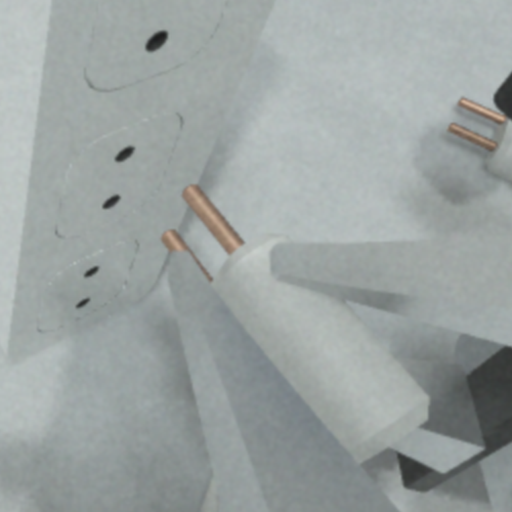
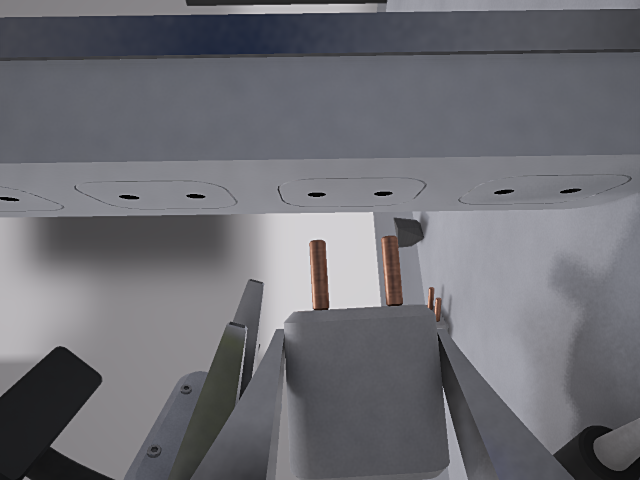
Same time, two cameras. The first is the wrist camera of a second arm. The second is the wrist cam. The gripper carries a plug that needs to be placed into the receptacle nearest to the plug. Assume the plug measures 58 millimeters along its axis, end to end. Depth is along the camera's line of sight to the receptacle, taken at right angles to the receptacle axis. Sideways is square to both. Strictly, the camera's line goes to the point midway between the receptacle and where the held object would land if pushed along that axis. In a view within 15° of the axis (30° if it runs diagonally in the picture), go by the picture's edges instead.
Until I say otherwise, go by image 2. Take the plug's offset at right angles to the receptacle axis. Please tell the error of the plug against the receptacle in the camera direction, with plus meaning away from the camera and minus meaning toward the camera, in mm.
-7.1 mm

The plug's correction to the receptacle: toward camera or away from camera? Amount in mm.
Away from camera, 7.1 mm.

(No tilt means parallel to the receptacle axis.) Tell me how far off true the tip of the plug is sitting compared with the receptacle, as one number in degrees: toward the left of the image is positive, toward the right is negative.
2.5°

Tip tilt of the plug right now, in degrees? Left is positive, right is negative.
+2.5°
